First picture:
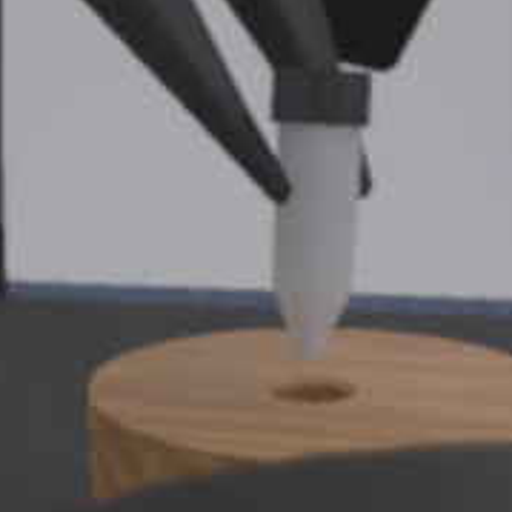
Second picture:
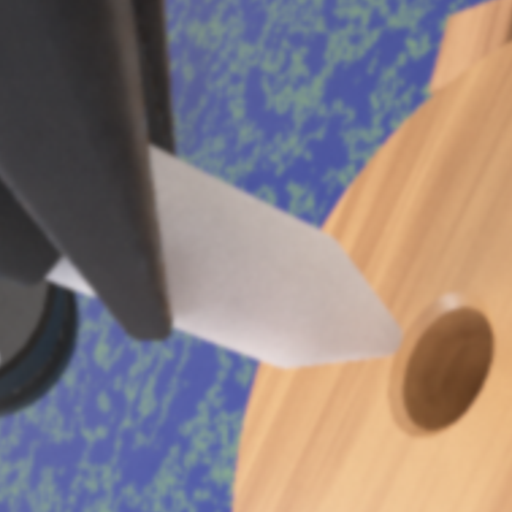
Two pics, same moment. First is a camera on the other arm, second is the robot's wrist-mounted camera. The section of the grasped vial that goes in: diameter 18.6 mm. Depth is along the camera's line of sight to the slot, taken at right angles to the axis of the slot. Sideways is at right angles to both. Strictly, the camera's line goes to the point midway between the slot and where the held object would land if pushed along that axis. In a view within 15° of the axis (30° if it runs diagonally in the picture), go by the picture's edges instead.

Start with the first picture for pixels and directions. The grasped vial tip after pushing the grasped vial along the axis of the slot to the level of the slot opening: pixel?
[307, 391]
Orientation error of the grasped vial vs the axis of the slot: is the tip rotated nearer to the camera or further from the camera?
Nearer
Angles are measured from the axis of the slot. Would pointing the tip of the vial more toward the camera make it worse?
Yes
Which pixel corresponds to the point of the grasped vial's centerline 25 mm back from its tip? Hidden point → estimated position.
[313, 248]
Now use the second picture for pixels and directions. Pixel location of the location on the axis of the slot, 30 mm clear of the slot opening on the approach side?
[276, 286]
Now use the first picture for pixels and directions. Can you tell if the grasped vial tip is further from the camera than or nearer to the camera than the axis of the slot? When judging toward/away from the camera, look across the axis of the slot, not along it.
Nearer
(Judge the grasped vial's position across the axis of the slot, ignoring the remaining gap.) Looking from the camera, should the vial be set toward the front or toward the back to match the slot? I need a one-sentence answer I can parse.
It should be set toward the back.
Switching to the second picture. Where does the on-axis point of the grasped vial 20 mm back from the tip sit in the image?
[282, 292]
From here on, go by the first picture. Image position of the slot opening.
[310, 388]
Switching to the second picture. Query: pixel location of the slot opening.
[439, 364]
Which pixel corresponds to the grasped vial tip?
[391, 340]
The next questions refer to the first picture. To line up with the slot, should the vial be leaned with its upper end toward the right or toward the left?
Its upper end should be leaned toward the left.
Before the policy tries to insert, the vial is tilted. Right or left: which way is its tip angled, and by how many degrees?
Left, 2 degrees
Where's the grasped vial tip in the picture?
[308, 357]
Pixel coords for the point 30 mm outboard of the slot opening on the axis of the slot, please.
[312, 260]
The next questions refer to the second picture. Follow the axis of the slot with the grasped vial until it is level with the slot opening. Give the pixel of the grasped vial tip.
[431, 359]
